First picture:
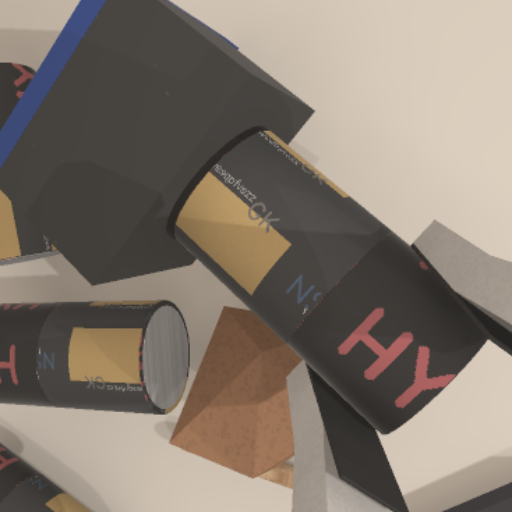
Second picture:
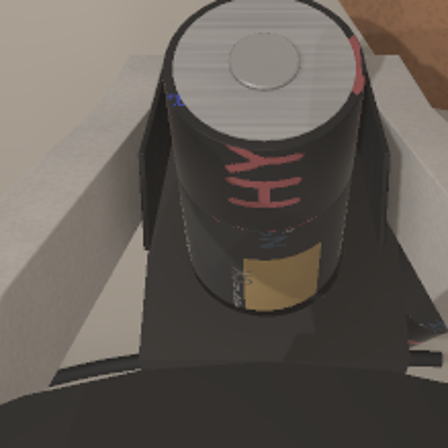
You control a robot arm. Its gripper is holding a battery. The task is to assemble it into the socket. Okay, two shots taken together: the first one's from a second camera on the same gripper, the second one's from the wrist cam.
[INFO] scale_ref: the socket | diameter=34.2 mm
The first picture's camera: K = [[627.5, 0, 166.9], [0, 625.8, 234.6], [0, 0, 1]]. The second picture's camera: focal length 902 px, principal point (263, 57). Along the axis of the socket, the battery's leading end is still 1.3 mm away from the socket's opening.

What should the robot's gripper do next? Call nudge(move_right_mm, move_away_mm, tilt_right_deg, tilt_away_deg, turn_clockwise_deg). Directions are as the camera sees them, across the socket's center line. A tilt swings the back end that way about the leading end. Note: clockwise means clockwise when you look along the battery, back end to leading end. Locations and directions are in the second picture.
nudge(0.5, 0.0, 0, 0, 0)
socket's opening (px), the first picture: (218, 185)
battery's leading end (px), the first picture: (224, 187)
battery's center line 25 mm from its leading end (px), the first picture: (305, 258)
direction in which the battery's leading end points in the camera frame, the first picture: [-0.69, -0.66, 0.31]
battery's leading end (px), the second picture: (264, 238)
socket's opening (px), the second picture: (266, 241)
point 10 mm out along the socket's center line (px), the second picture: (266, 218)
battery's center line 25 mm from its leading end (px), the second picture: (264, 178)
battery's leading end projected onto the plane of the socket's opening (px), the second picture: (264, 241)
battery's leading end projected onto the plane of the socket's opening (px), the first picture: (220, 183)
